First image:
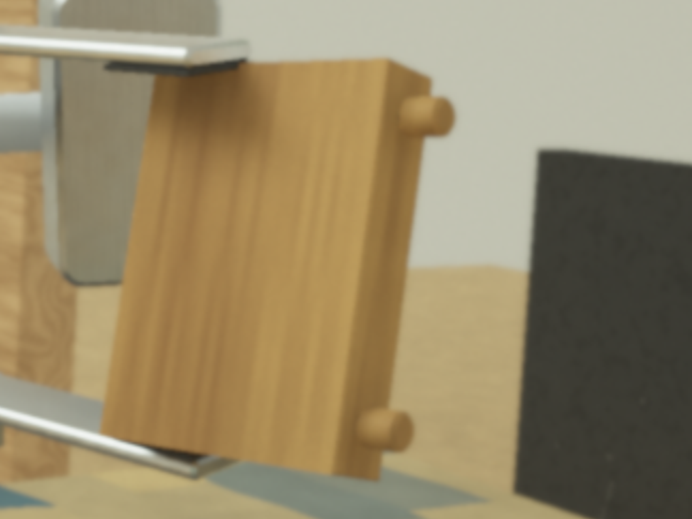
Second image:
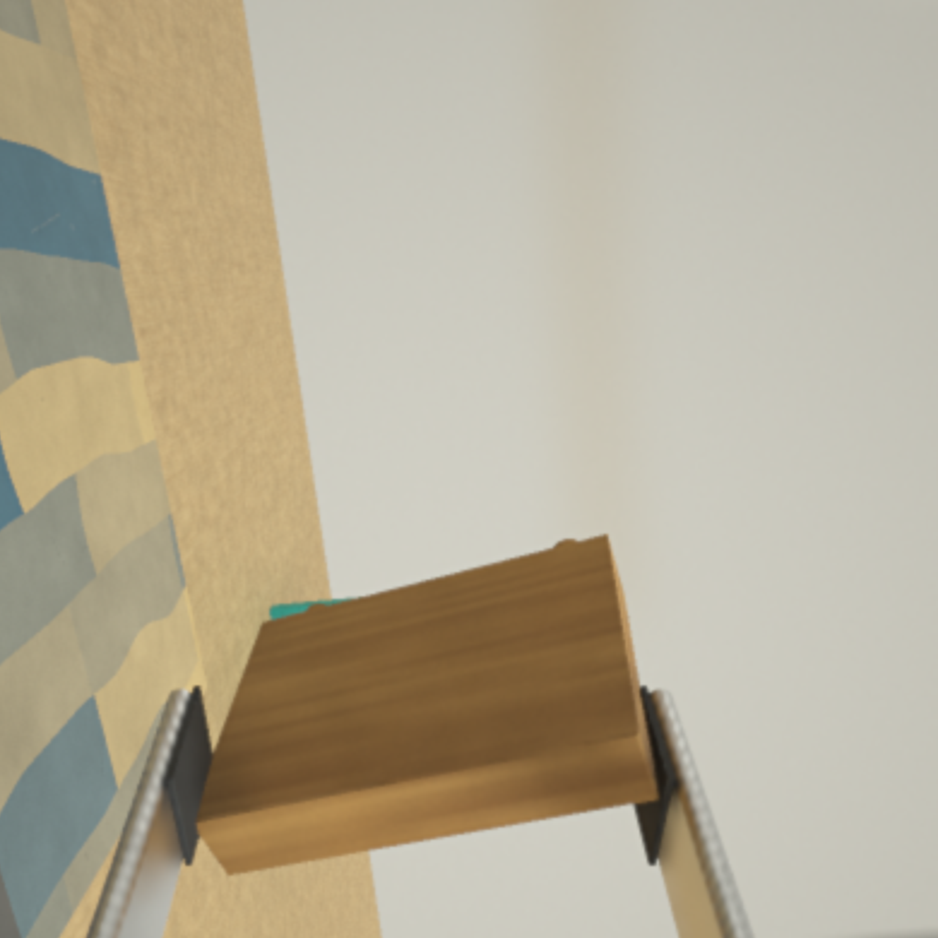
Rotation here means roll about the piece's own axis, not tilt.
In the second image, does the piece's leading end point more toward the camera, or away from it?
Away
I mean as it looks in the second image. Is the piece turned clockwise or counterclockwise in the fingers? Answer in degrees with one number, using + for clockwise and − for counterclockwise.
-19.9
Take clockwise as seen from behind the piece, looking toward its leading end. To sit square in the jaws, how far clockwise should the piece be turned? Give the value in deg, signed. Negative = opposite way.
19.9
